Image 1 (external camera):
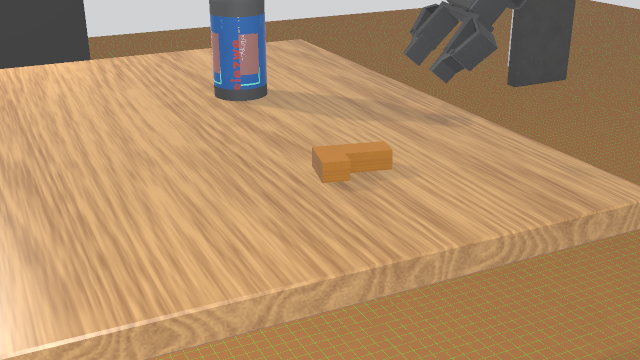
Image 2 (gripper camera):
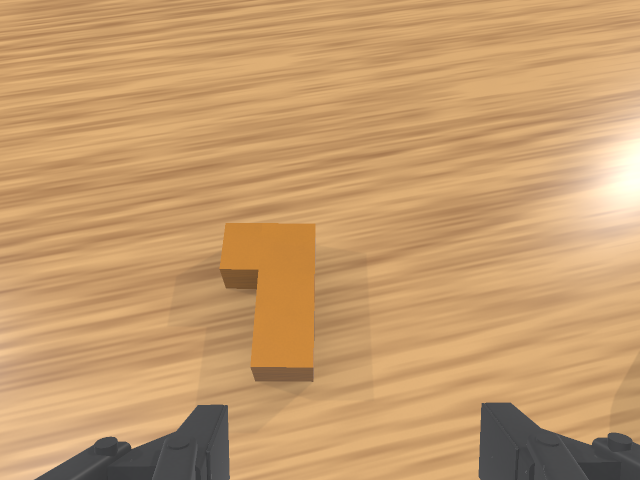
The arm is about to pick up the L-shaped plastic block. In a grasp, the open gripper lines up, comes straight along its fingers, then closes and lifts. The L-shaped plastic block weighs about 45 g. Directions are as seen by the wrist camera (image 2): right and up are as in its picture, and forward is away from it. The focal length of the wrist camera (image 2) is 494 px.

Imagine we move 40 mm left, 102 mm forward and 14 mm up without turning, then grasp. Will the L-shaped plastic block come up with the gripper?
Yes

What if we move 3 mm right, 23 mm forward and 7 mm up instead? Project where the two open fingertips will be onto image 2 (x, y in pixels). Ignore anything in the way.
[251, 388] and [464, 386]
